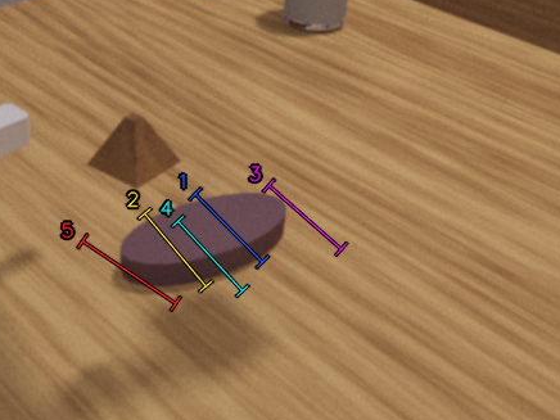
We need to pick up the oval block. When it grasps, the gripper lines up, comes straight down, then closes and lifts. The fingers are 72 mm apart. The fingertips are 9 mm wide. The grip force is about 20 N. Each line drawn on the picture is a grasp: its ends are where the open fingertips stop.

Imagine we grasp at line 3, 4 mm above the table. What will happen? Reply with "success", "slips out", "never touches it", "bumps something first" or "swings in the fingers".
never touches it
